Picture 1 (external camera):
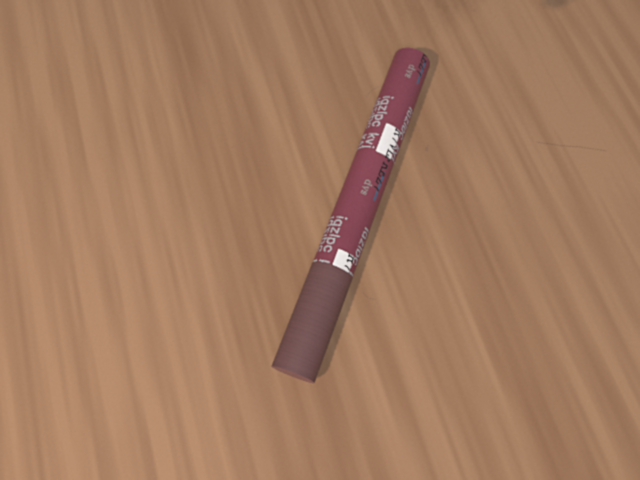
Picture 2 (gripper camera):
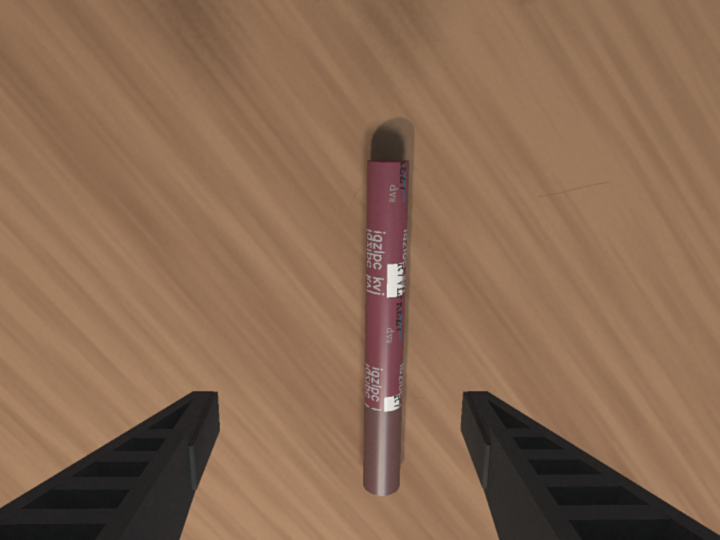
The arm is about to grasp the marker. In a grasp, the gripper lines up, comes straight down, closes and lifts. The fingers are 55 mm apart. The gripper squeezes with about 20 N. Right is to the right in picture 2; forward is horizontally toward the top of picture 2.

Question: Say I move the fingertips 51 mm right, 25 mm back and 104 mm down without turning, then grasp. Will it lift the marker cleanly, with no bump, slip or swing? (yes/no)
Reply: no

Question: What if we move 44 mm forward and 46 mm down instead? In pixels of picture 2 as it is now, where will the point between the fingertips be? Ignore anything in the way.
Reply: (340, 192)

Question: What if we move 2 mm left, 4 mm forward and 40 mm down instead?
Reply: (333, 328)

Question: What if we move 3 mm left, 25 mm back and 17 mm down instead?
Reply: (329, 462)

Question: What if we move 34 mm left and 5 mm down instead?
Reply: (194, 402)

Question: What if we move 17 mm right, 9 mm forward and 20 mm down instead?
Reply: (407, 339)

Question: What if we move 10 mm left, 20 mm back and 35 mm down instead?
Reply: (308, 410)

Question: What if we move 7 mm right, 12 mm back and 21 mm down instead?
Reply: (368, 412)
